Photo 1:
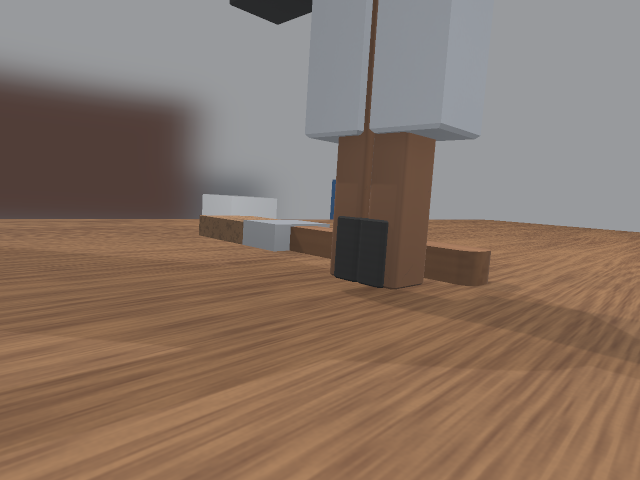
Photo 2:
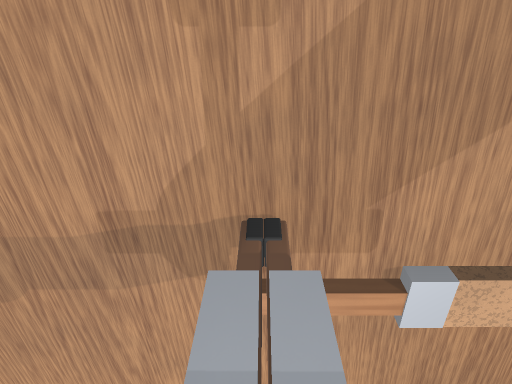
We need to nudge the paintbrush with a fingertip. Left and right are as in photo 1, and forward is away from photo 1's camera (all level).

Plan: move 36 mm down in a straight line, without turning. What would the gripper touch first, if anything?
The table
